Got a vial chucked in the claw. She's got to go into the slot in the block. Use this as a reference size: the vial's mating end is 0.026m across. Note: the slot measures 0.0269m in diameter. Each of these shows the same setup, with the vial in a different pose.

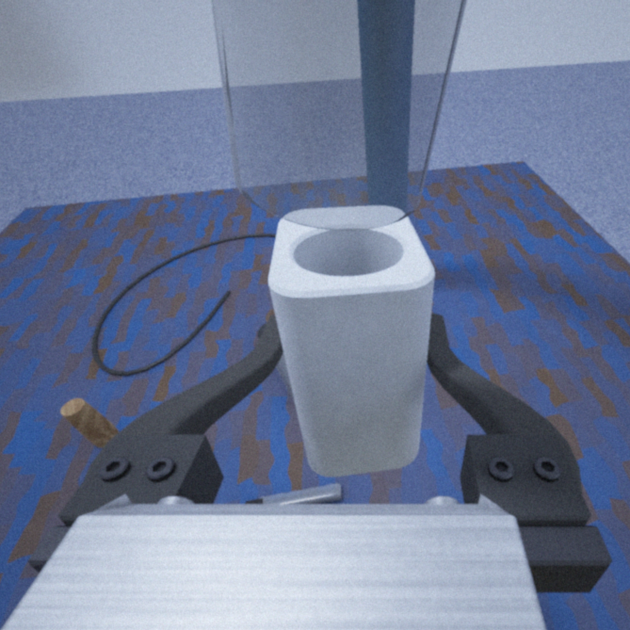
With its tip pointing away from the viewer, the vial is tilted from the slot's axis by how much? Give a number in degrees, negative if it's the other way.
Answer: 8
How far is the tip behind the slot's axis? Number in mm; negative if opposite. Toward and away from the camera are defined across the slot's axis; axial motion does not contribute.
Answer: -29.4
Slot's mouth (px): (348, 246)
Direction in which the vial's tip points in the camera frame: [-0.16, 0.69, 0.71]
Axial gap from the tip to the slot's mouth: 23.4 mm

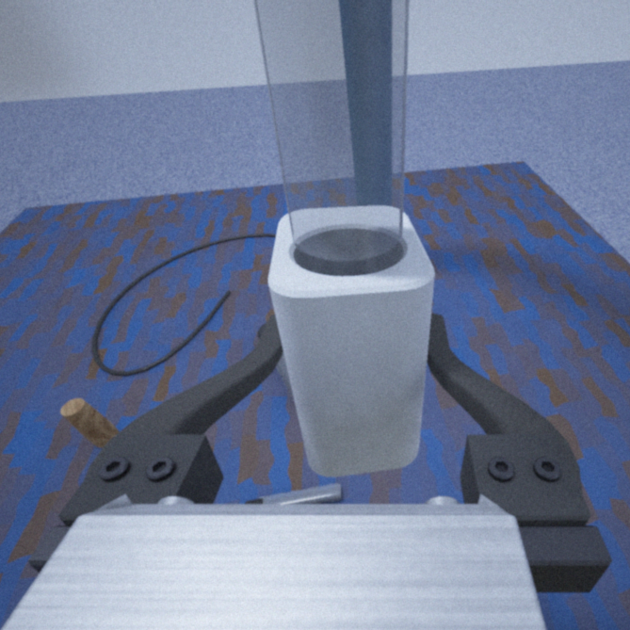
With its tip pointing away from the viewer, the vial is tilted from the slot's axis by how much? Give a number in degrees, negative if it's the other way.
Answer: 0
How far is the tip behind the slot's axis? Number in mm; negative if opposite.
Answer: 0.0
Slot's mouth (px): (348, 246)
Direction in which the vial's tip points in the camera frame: [-0.01, 0.78, 0.62]
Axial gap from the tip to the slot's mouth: 2.2 mm

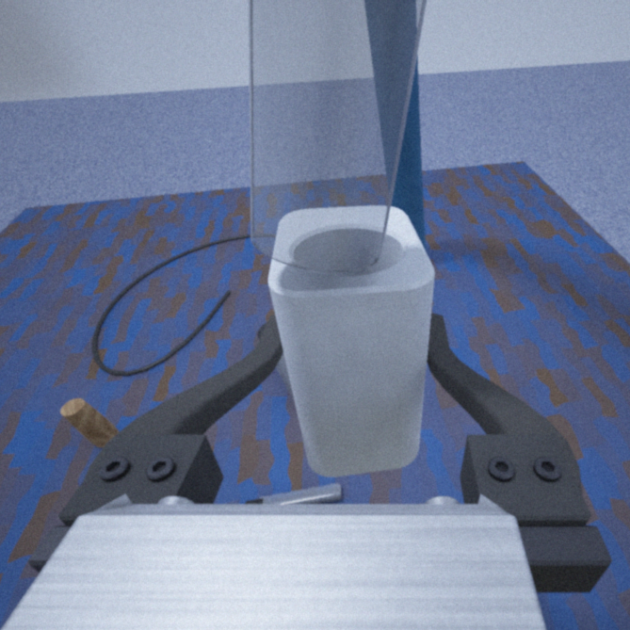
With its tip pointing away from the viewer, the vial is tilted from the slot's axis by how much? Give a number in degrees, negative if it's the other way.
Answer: -6
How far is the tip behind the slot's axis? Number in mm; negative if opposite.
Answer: -13.2
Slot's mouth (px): (348, 246)
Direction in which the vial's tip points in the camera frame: [-0.18, 0.84, 0.51]
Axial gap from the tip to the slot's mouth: 6.3 mm

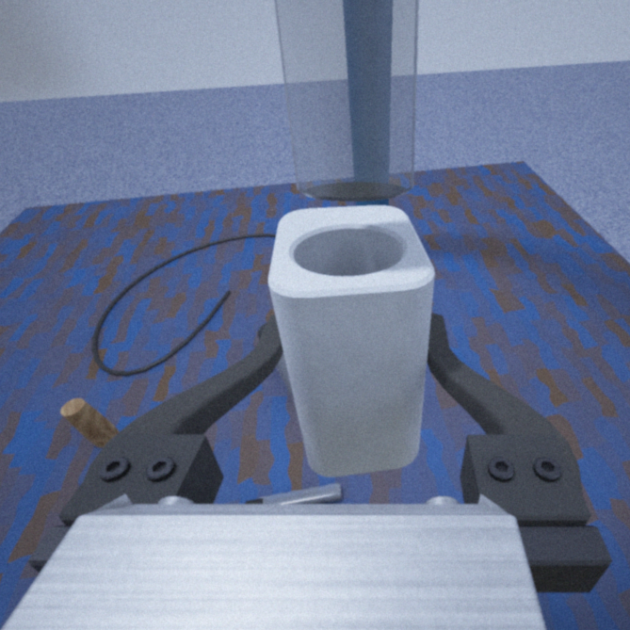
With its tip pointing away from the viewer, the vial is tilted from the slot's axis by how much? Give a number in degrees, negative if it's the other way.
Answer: -8
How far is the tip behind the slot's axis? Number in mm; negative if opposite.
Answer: 1.4
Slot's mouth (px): (348, 246)
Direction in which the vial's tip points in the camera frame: [0.00, 0.86, 0.51]
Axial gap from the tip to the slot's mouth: 13.0 mm

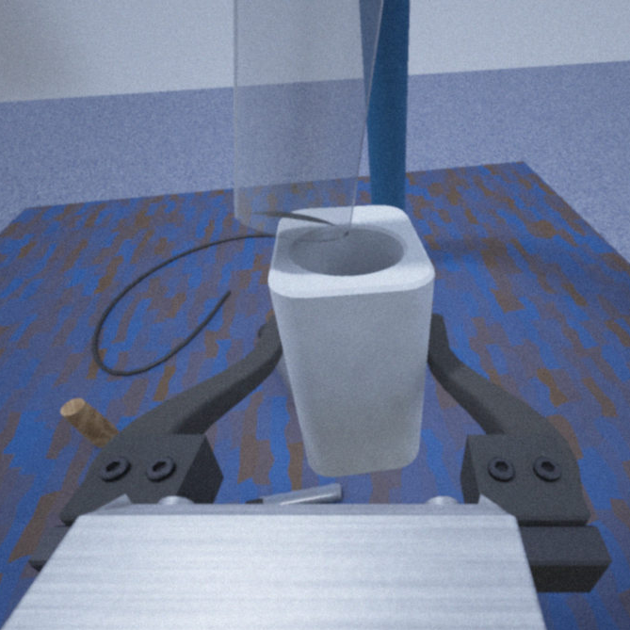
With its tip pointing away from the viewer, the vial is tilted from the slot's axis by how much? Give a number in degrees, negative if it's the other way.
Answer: -7
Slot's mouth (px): (348, 246)
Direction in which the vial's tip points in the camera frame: [-0.19, 0.85, 0.48]
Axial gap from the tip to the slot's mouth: 5.6 mm

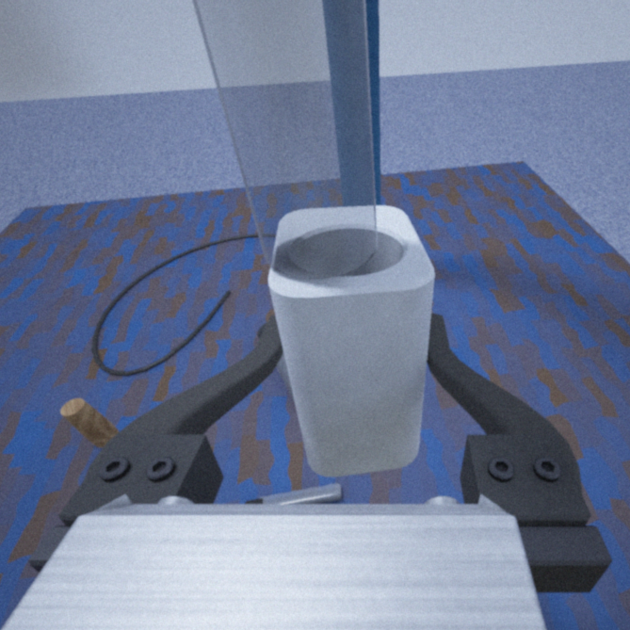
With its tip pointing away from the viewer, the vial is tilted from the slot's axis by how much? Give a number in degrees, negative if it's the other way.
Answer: 4
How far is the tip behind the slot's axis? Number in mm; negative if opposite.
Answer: -3.1
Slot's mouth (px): (348, 246)
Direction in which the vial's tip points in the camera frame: [0.02, 0.73, 0.68]
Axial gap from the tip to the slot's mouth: 1.1 mm

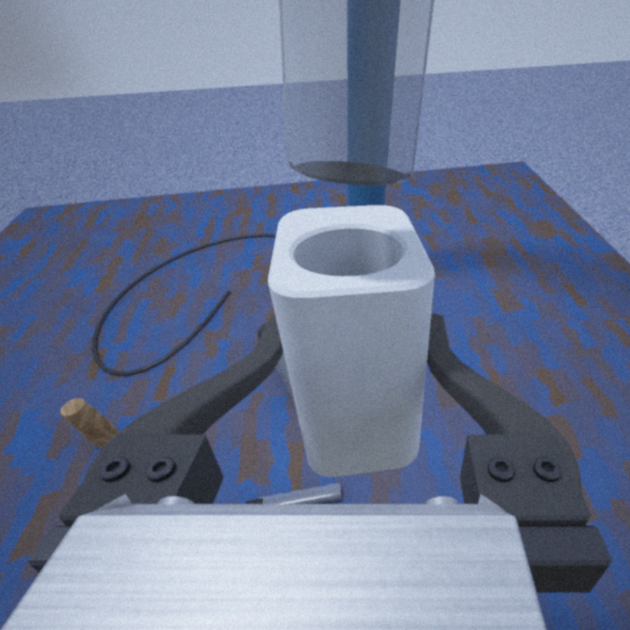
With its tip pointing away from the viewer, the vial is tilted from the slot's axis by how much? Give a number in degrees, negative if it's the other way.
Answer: -5
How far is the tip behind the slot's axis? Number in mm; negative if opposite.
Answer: -2.5
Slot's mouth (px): (348, 246)
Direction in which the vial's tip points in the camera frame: [-0.10, 0.83, 0.55]
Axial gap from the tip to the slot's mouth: 18.1 mm

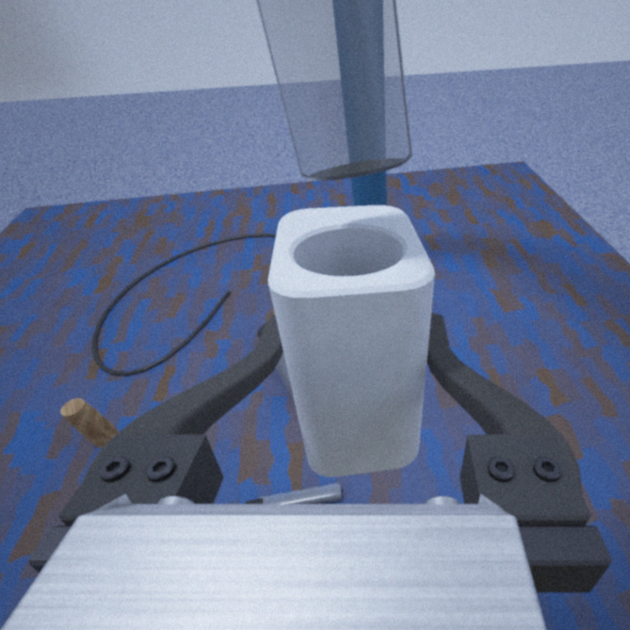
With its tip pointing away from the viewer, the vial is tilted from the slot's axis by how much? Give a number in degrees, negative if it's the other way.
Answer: -7
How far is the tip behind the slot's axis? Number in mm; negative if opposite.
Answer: 6.6
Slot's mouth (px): (348, 246)
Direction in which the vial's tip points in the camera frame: [0.15, 0.84, 0.53]
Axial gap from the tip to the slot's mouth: 16.3 mm
